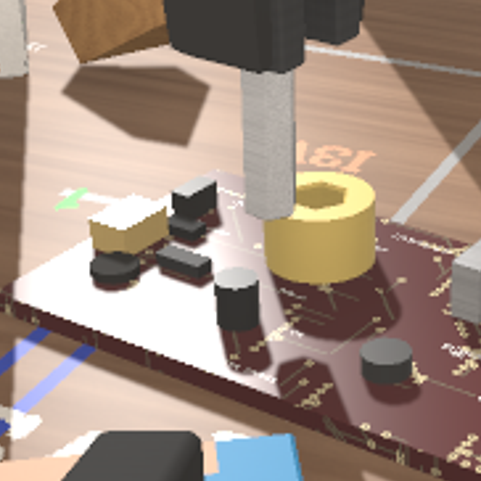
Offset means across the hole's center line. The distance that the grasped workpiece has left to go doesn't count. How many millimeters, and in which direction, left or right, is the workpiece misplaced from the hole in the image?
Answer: 7 mm, left
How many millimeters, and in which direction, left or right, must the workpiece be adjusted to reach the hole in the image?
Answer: 7 mm, right
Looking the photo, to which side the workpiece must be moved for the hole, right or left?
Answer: Right
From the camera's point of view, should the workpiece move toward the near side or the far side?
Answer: Toward the far side.
